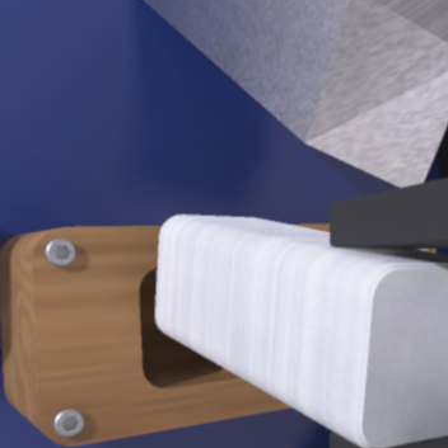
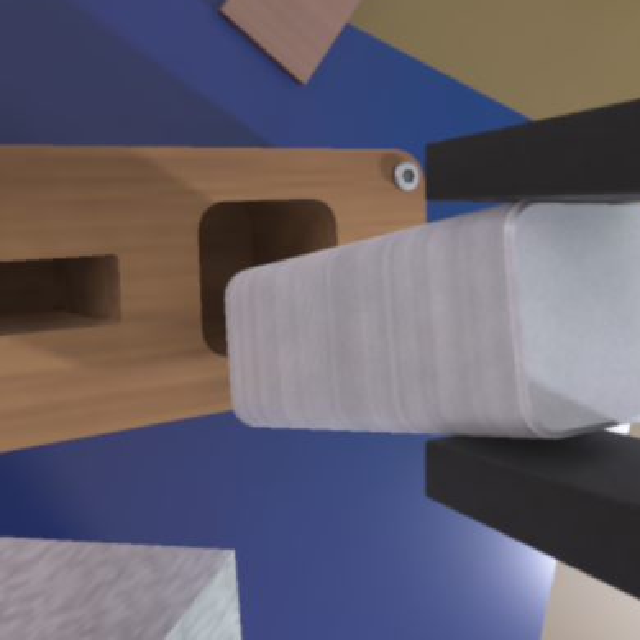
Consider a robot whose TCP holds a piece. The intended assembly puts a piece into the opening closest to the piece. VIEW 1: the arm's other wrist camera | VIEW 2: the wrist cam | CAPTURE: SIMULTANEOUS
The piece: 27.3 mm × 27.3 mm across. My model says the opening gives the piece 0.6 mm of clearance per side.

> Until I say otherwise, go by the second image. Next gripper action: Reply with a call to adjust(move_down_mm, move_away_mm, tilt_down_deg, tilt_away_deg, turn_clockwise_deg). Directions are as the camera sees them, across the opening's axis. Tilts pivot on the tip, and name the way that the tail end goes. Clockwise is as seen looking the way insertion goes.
adjust(-11.8, -2.4, 8, 3, -3)
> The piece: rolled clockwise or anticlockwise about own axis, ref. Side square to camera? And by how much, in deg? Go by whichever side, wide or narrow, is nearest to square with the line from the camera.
1° clockwise
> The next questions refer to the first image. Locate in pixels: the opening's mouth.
(200, 324)
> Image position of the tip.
(214, 275)
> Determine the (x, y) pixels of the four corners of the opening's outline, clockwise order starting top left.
(137, 267), (253, 262), (257, 375), (143, 392)
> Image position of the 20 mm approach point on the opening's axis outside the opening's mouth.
(235, 330)
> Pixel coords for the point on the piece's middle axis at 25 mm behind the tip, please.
(266, 293)
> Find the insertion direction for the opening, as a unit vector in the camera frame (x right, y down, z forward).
[-0.59, 0.00, 0.80]
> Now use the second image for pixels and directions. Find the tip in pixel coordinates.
(298, 343)
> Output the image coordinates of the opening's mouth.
(273, 275)
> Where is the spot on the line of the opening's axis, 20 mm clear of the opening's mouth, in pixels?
(328, 279)
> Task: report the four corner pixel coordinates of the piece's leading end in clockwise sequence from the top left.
(226, 275), (355, 270), (365, 406), (235, 424)
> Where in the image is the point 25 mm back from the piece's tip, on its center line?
(370, 335)
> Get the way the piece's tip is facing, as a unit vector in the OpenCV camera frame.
[-0.63, 0.14, 0.76]
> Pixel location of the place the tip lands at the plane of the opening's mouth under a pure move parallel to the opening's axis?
(274, 339)
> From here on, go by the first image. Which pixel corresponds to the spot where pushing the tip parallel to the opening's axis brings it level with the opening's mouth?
(199, 274)
